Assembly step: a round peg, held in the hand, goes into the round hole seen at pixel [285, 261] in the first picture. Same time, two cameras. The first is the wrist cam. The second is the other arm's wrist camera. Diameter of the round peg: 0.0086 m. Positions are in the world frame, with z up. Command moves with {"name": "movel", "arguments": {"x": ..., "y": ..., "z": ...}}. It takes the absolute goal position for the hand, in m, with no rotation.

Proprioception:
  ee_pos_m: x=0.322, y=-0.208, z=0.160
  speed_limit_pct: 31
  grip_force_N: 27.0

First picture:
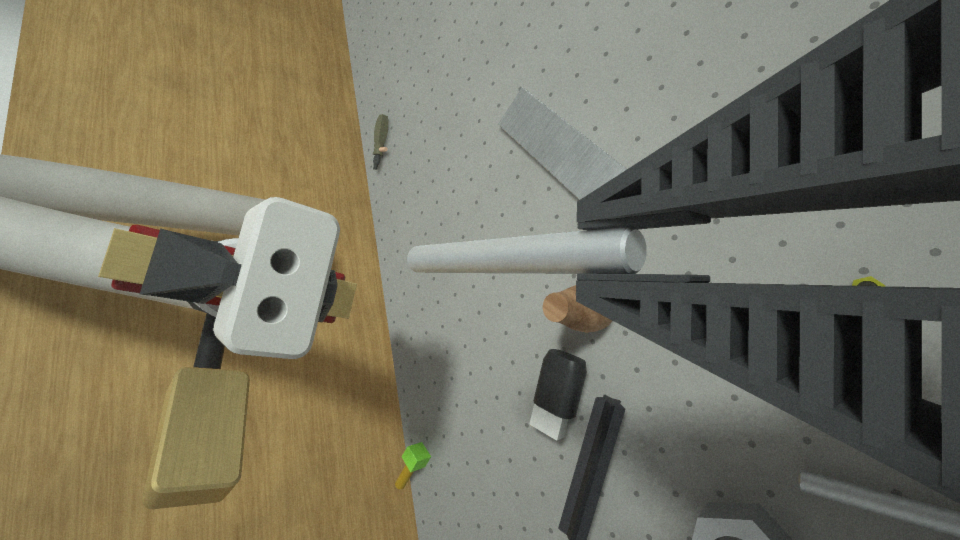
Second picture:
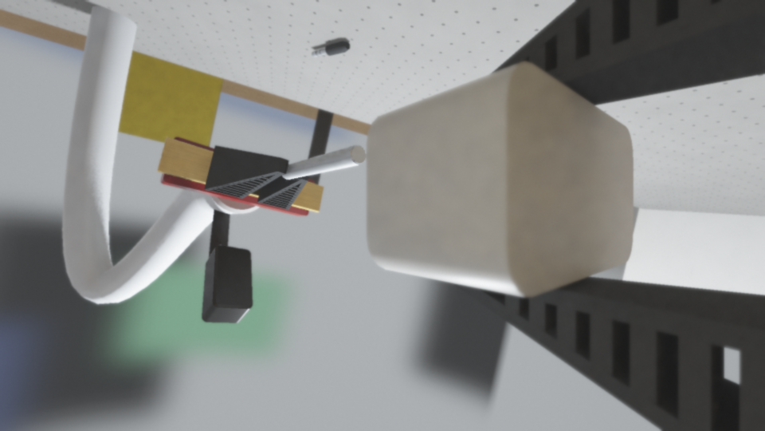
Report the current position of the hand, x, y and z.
x=0.322, y=-0.208, z=0.160
